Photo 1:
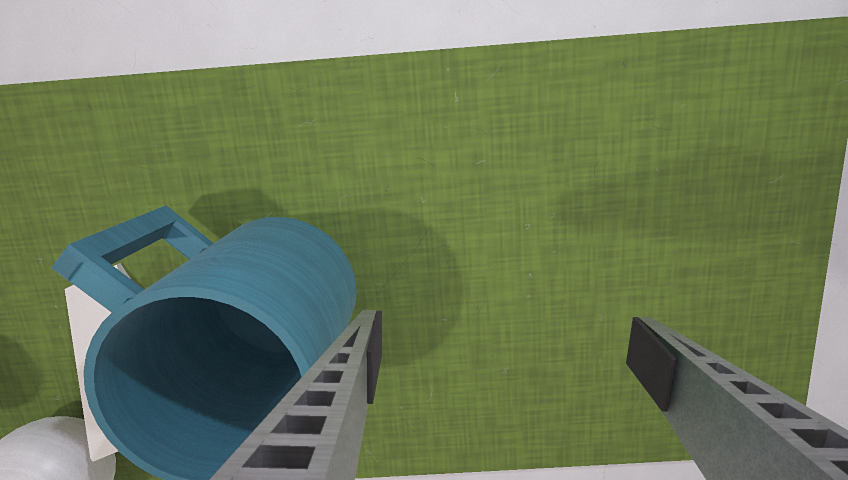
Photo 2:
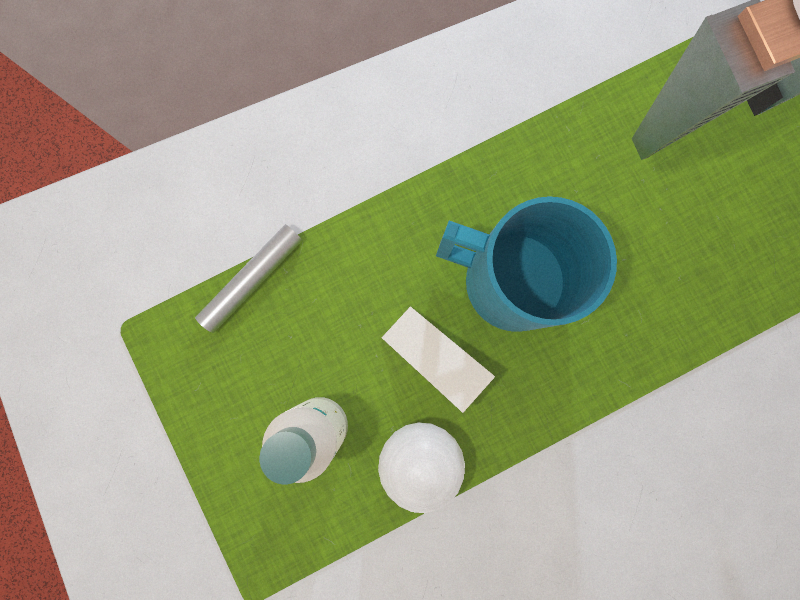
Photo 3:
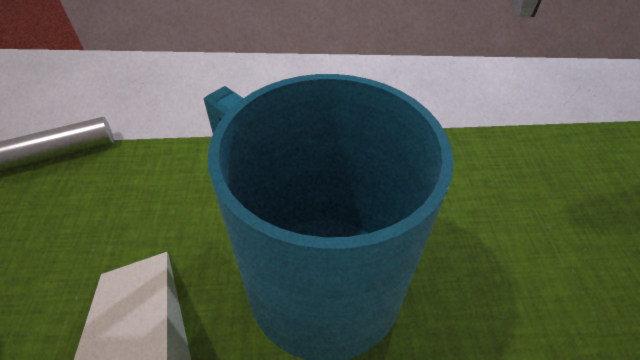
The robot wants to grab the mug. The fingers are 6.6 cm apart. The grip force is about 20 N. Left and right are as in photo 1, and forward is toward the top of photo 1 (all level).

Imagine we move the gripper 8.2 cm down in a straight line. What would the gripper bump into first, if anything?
Nothing
